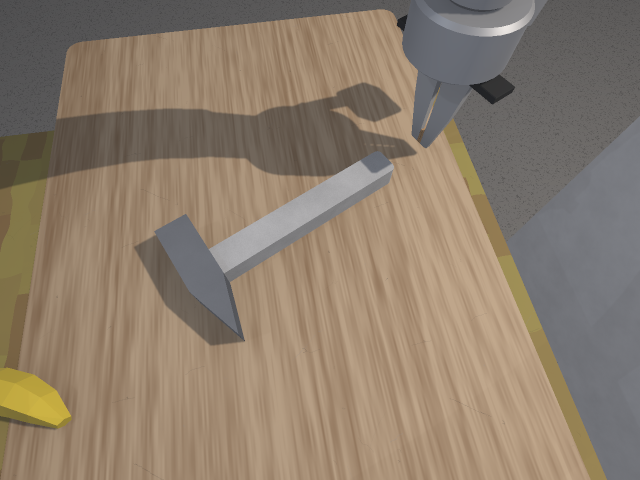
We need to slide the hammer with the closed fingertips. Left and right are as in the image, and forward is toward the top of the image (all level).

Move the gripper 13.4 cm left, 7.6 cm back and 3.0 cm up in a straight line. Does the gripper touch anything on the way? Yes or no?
Yes
